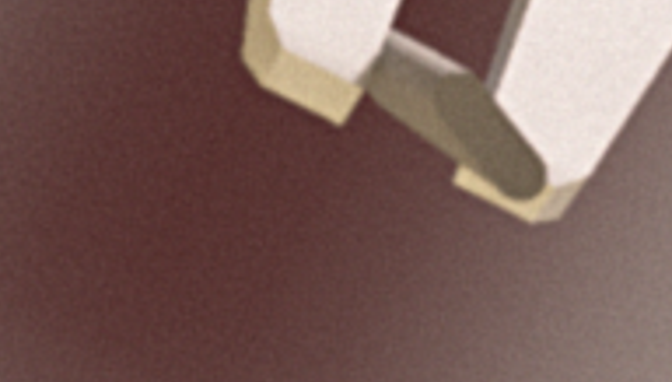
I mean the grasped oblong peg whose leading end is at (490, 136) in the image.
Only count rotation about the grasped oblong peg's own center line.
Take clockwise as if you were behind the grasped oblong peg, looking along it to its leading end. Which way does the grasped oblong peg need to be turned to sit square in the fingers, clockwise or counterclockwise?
clockwise

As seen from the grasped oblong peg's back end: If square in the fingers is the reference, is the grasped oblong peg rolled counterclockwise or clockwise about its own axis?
counterclockwise

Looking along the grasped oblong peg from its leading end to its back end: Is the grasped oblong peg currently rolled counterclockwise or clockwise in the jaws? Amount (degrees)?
clockwise, 24°
